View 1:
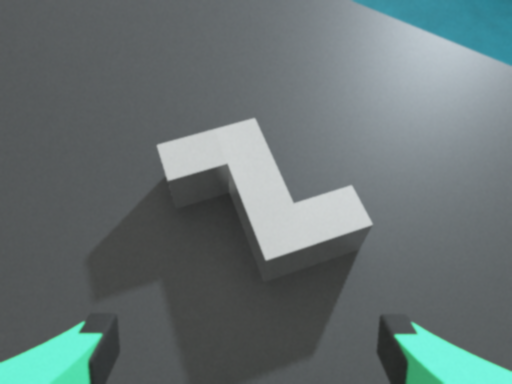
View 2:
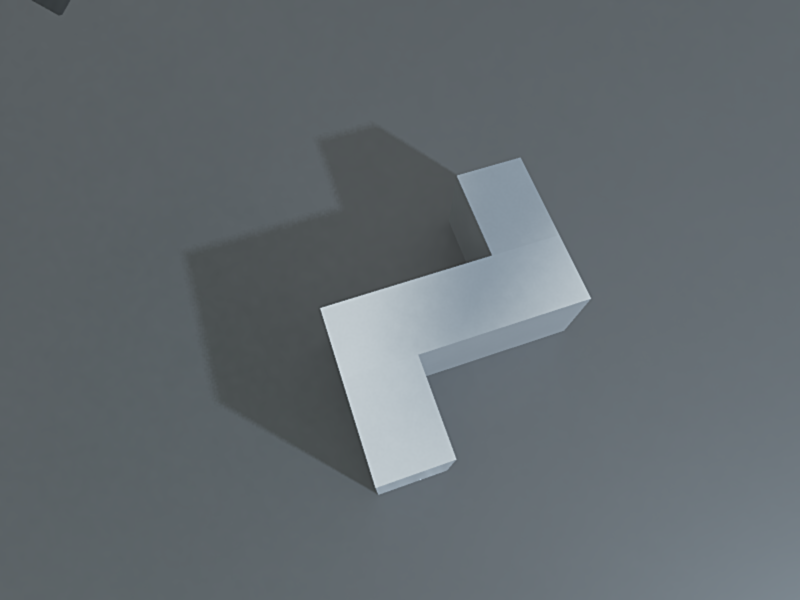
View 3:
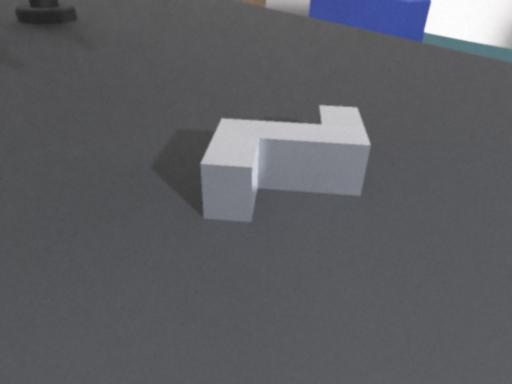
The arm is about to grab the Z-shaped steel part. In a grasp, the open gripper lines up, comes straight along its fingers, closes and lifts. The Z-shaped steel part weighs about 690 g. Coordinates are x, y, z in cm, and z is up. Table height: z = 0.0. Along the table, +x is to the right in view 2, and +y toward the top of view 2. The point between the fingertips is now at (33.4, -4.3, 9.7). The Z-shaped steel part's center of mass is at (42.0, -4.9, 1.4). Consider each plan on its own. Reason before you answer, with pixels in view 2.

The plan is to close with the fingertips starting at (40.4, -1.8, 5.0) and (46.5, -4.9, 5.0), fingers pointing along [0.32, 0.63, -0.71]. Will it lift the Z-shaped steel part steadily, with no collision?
Open fingertips: (401, 170) and (635, 272)
Their height above the table: 5.0 cm
Way in: clear.
Between the pads: nothing. They close 2.6 cm to the side of it.
Answer: No

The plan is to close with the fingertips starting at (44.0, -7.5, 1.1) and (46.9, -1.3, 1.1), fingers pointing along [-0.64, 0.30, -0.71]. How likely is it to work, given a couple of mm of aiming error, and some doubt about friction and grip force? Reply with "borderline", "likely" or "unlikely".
Open fingertips: (517, 401) and (586, 225)
Their height above the table: 1.1 cm
Way in: clear.
The fingers overlap it by 1.4 cm from their tips.
They meet a corner or a slope.
That's too steep for friction to hold.
Answer: unlikely
